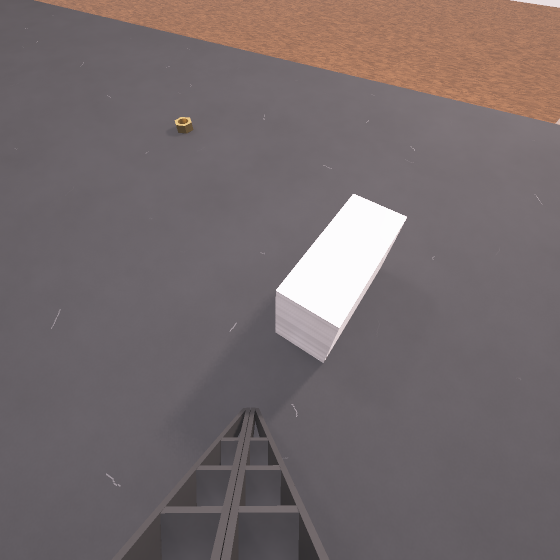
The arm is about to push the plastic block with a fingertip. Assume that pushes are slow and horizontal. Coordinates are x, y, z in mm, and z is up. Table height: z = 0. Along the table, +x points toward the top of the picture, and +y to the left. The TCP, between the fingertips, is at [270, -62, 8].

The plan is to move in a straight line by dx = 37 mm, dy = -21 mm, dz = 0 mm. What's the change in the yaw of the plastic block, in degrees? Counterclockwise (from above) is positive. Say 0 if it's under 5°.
0

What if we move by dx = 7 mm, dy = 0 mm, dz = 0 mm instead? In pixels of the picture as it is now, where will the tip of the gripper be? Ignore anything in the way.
[251, 395]
